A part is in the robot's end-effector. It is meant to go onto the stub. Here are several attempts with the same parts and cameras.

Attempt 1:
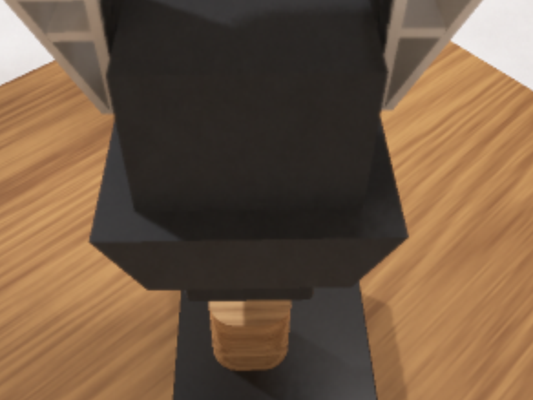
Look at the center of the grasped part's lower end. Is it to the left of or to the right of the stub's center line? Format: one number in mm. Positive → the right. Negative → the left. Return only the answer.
0
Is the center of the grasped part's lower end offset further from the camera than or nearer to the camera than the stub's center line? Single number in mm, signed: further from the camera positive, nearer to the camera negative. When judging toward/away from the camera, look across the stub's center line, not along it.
0
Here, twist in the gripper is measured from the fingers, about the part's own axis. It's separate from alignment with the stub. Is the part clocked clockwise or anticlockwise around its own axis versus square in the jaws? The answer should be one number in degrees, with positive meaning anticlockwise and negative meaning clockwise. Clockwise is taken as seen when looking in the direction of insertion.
0
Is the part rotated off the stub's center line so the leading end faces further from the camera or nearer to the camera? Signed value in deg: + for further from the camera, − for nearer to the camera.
0
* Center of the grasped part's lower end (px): (249, 256)

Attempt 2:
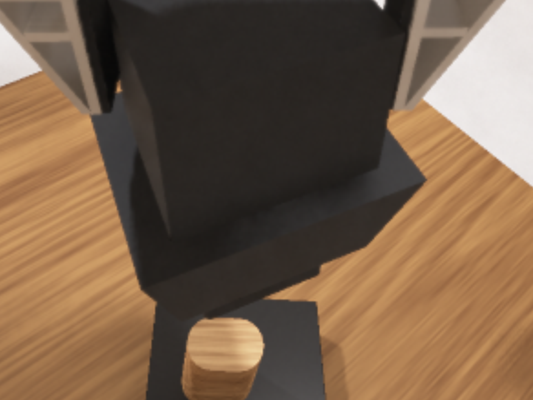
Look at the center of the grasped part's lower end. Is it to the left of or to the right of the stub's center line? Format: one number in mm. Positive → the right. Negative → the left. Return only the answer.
0
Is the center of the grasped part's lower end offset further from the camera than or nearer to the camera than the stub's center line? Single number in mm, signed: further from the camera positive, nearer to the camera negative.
+2
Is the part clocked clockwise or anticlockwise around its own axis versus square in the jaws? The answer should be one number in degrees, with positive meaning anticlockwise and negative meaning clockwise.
+22
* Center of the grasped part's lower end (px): (247, 256)

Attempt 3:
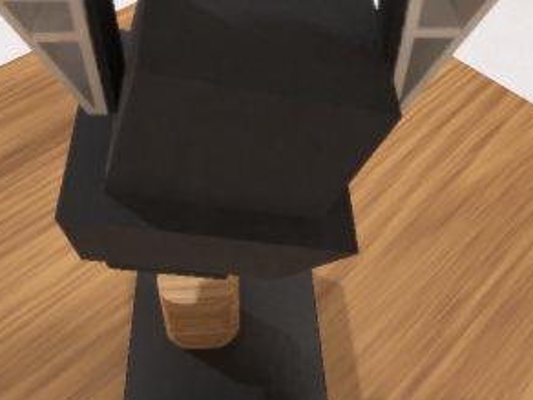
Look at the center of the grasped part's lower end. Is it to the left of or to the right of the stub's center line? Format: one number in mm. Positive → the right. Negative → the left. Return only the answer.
-5
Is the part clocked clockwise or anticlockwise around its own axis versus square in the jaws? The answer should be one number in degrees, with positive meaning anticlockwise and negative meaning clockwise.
+1
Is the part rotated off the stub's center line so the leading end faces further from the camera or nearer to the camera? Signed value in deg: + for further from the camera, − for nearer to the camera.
+9
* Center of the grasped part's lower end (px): (171, 230)

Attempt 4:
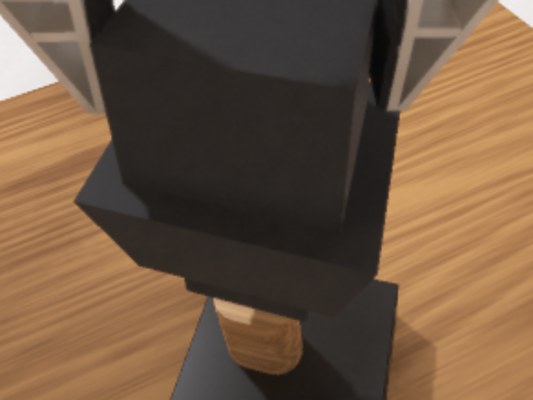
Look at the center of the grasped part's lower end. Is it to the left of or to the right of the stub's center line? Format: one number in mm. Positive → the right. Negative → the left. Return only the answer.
+3
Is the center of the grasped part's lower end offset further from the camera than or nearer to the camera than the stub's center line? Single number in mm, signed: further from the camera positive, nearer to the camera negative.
-2
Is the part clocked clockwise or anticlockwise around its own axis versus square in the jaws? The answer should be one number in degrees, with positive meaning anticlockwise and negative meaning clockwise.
-17
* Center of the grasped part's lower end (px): (257, 263)

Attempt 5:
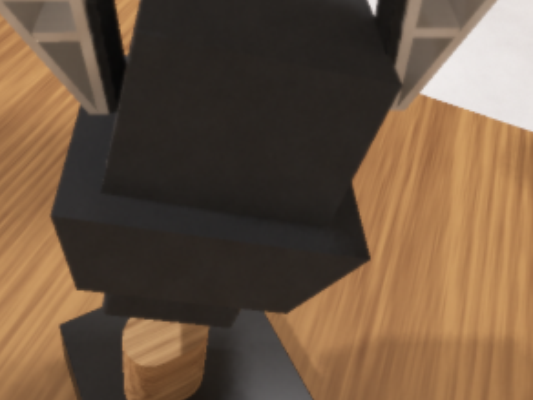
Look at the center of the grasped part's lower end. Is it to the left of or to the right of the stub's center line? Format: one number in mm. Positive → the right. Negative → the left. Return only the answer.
+1
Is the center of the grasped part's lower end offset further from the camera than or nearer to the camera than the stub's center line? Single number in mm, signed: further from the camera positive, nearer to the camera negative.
+2
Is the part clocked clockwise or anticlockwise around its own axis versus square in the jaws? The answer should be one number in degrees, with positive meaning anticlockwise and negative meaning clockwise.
+2
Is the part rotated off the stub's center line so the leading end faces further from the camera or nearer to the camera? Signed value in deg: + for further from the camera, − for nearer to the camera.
-3
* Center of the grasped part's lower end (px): (171, 277)

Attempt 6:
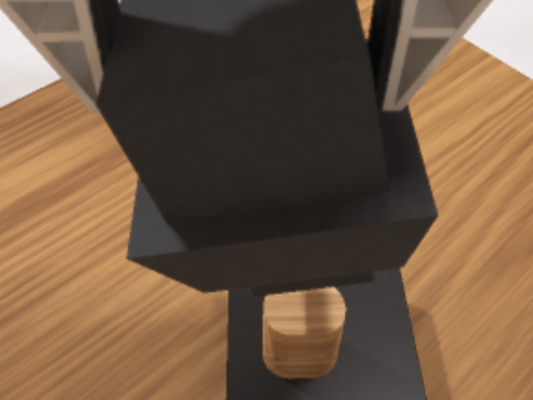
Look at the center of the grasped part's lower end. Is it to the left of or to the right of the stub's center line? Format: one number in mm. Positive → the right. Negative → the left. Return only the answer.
-1
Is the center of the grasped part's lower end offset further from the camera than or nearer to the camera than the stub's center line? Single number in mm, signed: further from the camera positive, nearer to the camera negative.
+3
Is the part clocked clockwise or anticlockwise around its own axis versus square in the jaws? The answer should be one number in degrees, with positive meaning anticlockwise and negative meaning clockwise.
0
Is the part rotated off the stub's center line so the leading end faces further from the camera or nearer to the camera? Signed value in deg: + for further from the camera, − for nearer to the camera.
+4
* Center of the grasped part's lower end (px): (308, 245)
